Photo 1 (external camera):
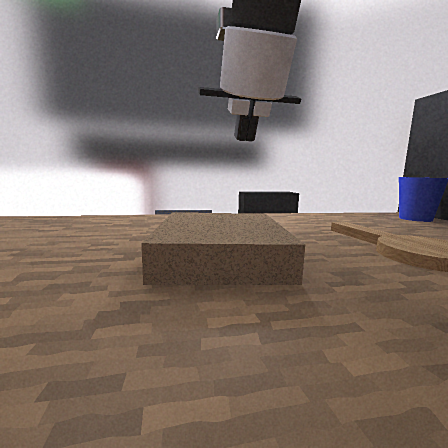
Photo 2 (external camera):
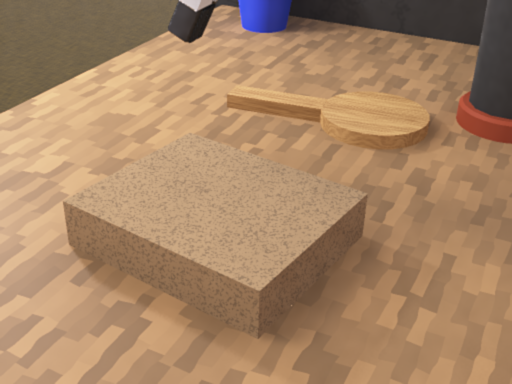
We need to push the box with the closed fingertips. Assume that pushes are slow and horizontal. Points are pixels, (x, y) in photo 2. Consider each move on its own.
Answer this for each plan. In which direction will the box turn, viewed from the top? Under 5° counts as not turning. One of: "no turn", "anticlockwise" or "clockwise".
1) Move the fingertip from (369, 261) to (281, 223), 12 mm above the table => anticlockwise
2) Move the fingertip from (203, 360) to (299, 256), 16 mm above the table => anticlockwise
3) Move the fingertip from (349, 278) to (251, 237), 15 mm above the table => no turn
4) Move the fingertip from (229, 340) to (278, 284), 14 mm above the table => anticlockwise
